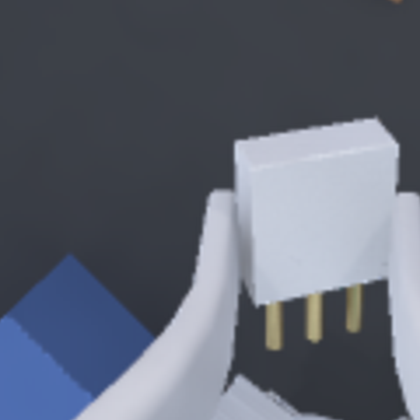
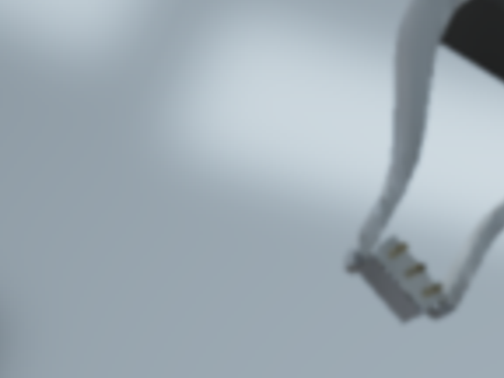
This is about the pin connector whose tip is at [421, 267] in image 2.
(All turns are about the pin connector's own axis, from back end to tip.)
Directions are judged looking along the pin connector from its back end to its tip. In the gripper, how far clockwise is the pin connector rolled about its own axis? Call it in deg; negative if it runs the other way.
-20

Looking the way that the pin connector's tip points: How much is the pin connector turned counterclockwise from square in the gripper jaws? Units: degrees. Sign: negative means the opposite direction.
20
